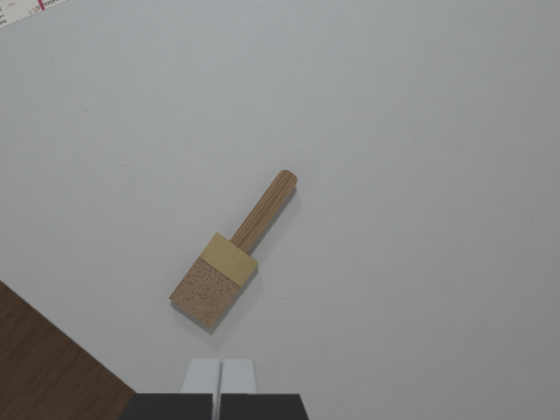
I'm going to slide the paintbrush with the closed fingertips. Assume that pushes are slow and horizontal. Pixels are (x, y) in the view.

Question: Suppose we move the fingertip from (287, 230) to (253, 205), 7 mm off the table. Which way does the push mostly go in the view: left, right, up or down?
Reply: left

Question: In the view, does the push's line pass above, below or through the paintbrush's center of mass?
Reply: Above it

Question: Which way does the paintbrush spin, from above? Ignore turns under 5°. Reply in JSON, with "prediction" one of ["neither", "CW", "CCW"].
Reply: {"prediction": "CCW"}
